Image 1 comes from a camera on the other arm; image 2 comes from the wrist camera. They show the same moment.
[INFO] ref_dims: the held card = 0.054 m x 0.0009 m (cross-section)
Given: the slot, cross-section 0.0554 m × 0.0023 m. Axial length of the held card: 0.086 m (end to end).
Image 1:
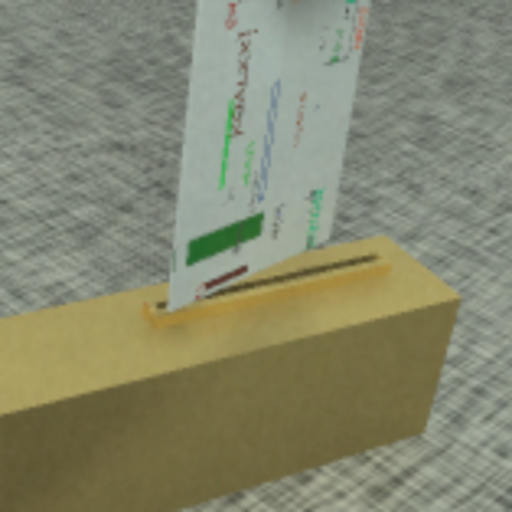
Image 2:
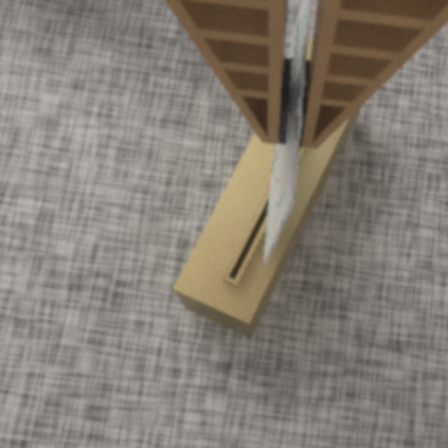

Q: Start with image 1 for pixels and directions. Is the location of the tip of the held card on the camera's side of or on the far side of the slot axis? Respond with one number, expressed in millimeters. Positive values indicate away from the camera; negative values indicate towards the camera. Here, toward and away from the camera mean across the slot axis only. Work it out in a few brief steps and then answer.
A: Image 1: lower end at (254, 272), slot at (273, 280)
Image 2: lower end at (271, 184), slot at (267, 206)
Let g be the gap along the axis, d the offset away from image 1's camera, and s the offset to the right in image 1
s ≈ -4.1 mm
In image 1 it looks 0.8 mm out along the axis: 0.86 g + 0.52 d + 0.01 s = 0.8
In image 2 it looks 7.4 mm out along the axis: 0.32 g - 0.83 d - 0.46 s = 7.4
Solving: g = 4.1 mm, d = -5.1 mm
So: -5.1
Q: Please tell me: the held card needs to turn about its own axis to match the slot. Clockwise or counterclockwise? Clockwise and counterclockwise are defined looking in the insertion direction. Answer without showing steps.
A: clockwise
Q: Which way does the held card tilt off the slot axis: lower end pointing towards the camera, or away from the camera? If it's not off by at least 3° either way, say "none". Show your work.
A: If it were straight, the held card would be seen about 59° from end-on
It's seen about 66° from end-on
Its upper end leans 66 - 59 = 7° away from the camera, so its lower end points towards the camera
So: towards
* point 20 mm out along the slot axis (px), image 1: (287, 193)
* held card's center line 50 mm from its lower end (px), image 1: (289, 21)
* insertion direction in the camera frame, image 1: [-0.09, 0.80, 0.60]
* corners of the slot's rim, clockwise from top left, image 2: (298, 138), (304, 140), (234, 279), (228, 276)
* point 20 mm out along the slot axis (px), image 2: (268, 186)
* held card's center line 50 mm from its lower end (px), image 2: (286, 135)
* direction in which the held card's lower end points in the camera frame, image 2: [-0.18, 0.12, 0.98]
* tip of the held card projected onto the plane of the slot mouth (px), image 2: (271, 188)
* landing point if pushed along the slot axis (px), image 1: (251, 289)
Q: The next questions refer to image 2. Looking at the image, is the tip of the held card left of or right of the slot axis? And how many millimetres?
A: right, 1.1 mm
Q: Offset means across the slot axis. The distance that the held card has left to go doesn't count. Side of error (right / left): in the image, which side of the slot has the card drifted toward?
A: Right
